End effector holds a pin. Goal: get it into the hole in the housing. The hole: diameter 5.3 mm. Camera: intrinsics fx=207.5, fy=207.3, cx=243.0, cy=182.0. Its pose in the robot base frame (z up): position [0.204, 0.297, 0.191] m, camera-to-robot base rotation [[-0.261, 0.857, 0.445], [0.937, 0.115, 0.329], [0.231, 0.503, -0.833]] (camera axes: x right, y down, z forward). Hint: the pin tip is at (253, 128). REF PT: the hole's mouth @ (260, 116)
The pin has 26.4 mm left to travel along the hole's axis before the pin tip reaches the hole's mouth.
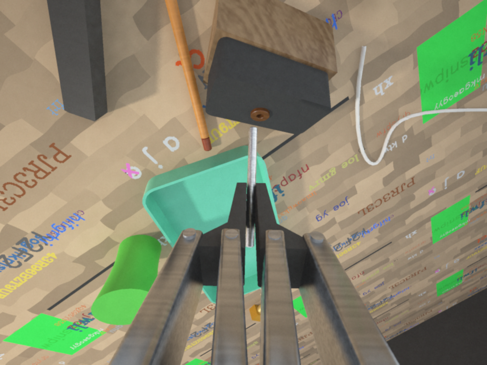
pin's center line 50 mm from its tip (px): (250, 213)
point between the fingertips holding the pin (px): (250, 198)
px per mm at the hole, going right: 1.3
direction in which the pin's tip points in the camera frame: [0.04, -0.99, 0.13]
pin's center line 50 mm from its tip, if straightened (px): (251, 212)
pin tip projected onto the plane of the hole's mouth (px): (253, 90)
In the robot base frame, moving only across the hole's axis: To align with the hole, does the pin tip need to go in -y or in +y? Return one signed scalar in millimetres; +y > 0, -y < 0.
15.6
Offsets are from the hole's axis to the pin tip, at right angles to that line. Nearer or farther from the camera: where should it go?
farther
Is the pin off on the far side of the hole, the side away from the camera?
No
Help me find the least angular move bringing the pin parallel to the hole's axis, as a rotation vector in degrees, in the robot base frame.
[1, -7, -1]
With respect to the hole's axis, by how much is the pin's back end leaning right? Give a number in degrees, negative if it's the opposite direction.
-1
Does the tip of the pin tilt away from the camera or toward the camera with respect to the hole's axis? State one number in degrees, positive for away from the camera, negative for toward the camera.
-7
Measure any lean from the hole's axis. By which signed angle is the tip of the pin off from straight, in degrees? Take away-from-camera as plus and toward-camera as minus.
-7°
